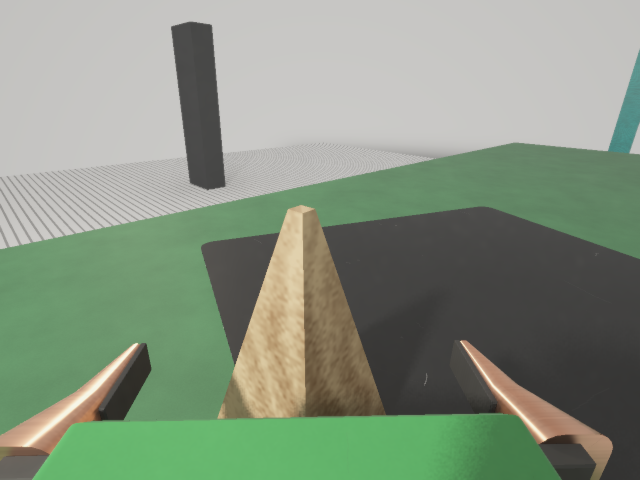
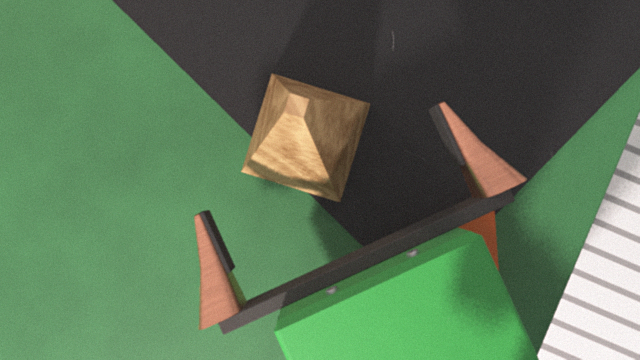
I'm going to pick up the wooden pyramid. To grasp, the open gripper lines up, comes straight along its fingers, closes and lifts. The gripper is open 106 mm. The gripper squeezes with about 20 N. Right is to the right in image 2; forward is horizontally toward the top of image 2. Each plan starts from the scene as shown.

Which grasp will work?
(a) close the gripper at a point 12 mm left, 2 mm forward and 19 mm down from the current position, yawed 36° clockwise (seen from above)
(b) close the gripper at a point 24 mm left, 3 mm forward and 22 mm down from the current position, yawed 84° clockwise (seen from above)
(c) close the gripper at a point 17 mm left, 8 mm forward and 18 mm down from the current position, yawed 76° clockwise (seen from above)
(a)
